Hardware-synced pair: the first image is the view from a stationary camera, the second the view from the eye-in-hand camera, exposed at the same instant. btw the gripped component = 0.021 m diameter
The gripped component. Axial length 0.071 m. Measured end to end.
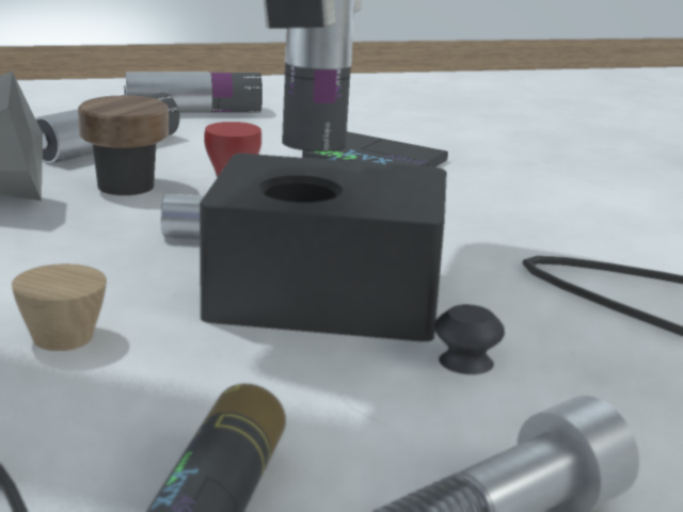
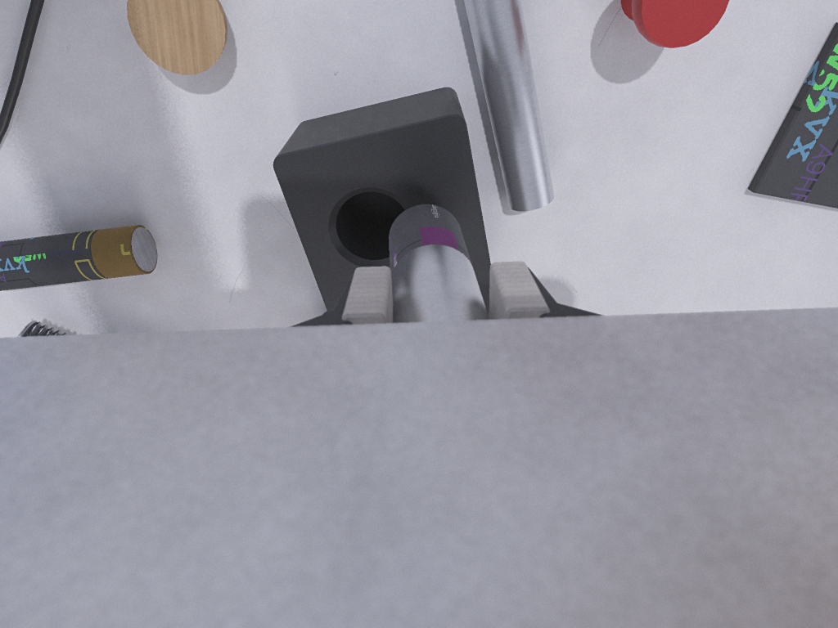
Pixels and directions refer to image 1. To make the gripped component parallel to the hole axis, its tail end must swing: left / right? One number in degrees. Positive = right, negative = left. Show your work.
Tip at (313, 145)
30 mm back along its center line: (318, 52)
If it were straight, that would be at (317, 53)
The difference has a component of 1.4 px right
At about 3.17 px/mm, that's 1.4 / 3.17 = 0.4 mm
Its tail end leans asin(0.4 / 30) = 1° that way, so its tip points left
So: -1
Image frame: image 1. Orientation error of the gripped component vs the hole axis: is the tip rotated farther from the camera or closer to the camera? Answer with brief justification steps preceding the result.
Tip at (313, 145)
30 mm back along its center line: (318, 52)
If it were straight, that would be at (317, 53)
The difference has a component of 1.1 px farther from the camera
At about 0.64 px/mm, that's 1.1 / 0.64 = 1.7 mm
Its tail end leans asin(1.7 / 30) = 3° that way, so its tip points closer to the camera
So: Closer
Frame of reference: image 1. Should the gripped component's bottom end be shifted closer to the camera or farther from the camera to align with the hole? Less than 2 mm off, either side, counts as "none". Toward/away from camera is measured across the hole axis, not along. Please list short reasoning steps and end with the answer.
Image 1: tip at (313, 145), hole at (300, 188)
Image 2: tip at (425, 238), hole at (372, 229)
Let g be the gap along the axis, d the offset away from image 1's camera, and s the offset to the right in image 1
s ≈ 3.7 mm
In image 1 it looks 14.3 mm out along the axis: 0.95 g + 0.32 d = 14.3
In image 2 it looks 15.3 mm across the axis (right is positive): 0.86 d + 0.51 s = 15.3
Solving: g = 9.8 mm, d = 15.6 mm
So: Closer
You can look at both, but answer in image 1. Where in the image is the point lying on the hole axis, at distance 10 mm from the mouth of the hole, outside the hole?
(301, 158)
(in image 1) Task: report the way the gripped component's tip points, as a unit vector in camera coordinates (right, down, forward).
[-0.06, 0.94, 0.32]
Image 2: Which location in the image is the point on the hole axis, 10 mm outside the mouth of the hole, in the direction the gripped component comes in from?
(370, 244)
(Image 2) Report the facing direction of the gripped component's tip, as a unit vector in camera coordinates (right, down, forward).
[-0.06, -0.54, 0.84]
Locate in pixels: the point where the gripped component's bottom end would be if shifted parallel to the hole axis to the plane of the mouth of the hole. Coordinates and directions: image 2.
(424, 224)
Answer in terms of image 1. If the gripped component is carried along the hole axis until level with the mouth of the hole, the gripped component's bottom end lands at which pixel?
(312, 173)
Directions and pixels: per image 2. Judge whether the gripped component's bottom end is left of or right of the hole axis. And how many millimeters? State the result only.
15.8 mm right
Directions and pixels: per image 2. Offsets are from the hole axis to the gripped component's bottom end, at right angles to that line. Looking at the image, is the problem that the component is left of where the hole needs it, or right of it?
It's right of it.
